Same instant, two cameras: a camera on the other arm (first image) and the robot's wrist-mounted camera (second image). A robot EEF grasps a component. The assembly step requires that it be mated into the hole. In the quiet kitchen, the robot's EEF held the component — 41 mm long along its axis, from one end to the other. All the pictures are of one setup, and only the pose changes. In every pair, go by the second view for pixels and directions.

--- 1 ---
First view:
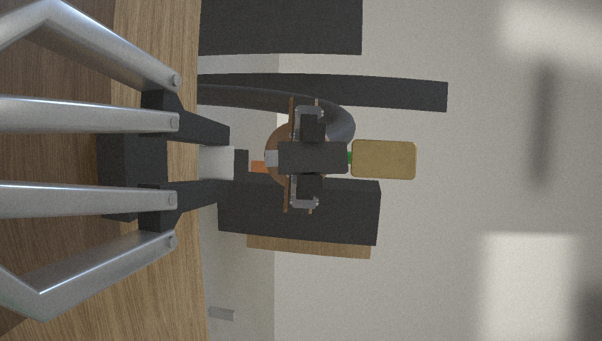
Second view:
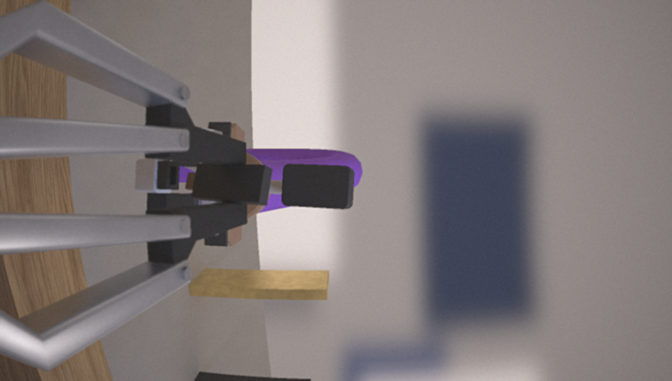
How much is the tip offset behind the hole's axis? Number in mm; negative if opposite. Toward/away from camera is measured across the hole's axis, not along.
+2.1
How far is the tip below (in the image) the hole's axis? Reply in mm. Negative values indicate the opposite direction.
+2.7
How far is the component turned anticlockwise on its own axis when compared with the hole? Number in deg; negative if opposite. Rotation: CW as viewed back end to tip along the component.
-11.4
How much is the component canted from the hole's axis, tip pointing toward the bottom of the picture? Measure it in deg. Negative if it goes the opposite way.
-2.3
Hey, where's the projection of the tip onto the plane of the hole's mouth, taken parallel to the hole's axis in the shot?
(176, 181)

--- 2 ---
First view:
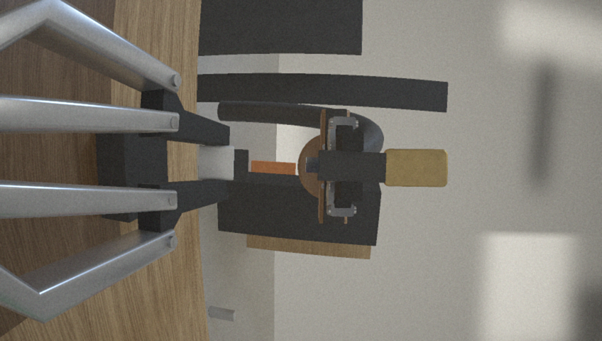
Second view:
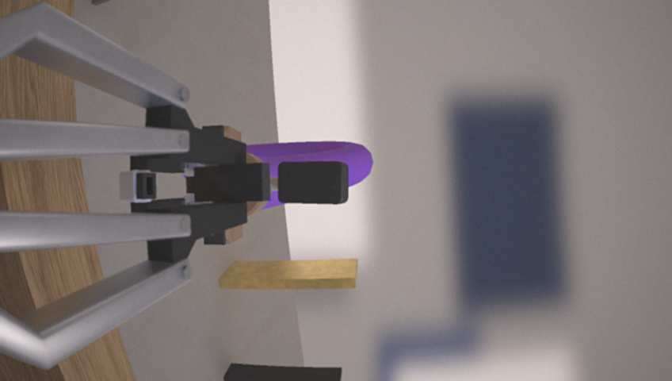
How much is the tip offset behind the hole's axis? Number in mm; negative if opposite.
+2.8
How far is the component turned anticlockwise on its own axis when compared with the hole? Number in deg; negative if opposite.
0.0
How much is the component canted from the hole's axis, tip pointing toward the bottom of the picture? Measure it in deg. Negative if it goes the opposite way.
+0.9
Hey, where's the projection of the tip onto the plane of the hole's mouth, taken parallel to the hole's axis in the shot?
(154, 185)
